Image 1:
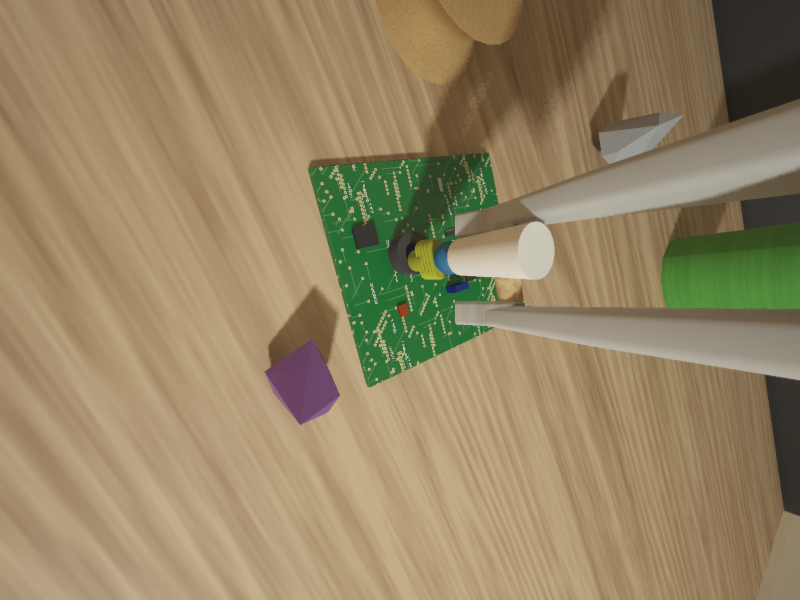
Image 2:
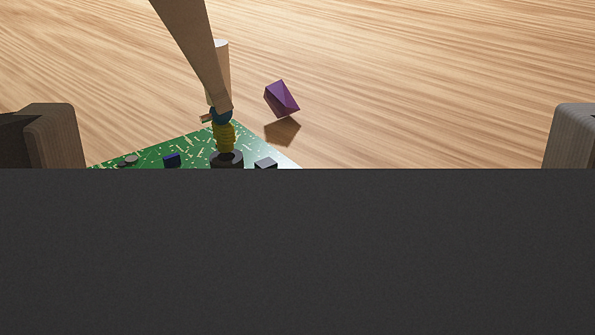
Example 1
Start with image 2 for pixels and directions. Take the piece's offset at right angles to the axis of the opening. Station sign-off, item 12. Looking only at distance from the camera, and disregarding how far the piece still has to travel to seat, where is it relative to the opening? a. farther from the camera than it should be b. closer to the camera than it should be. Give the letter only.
a

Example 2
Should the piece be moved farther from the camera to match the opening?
No

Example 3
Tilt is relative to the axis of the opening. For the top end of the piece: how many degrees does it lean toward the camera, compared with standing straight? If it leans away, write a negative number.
-3.0°
